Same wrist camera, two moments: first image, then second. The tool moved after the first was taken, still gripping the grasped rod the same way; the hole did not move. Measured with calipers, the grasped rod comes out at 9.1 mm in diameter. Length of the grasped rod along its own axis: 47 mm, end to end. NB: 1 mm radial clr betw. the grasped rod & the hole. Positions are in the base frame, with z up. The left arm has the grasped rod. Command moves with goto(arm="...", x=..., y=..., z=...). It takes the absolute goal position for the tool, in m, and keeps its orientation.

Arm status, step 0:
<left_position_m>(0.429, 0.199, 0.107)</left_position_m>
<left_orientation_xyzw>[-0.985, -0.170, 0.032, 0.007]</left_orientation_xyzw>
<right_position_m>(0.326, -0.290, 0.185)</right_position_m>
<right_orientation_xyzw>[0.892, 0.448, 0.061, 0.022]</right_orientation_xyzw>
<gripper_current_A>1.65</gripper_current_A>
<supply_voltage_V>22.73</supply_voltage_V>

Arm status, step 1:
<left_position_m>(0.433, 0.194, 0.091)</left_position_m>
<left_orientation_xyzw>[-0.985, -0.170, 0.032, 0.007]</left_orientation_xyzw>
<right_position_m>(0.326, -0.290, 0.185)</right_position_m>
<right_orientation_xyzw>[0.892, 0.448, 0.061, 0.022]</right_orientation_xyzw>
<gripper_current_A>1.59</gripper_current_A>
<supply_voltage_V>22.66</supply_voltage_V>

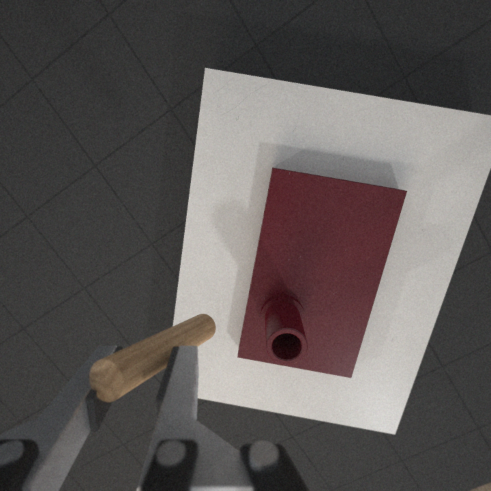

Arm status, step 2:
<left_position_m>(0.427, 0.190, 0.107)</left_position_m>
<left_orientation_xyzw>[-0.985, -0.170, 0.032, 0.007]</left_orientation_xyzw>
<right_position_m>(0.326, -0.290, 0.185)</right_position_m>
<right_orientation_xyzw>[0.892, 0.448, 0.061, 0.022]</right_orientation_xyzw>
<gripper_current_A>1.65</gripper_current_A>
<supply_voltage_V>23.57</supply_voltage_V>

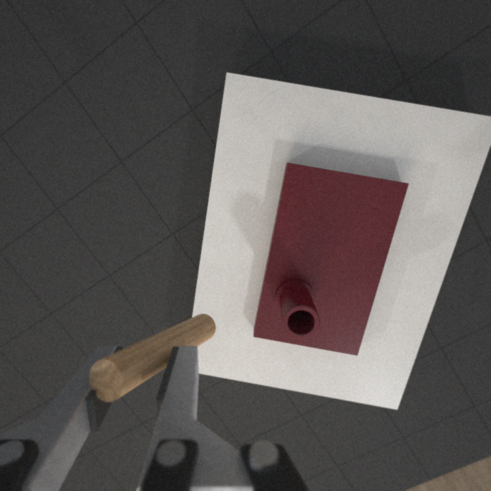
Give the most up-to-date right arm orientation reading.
[0.892, 0.448, 0.061, 0.022]
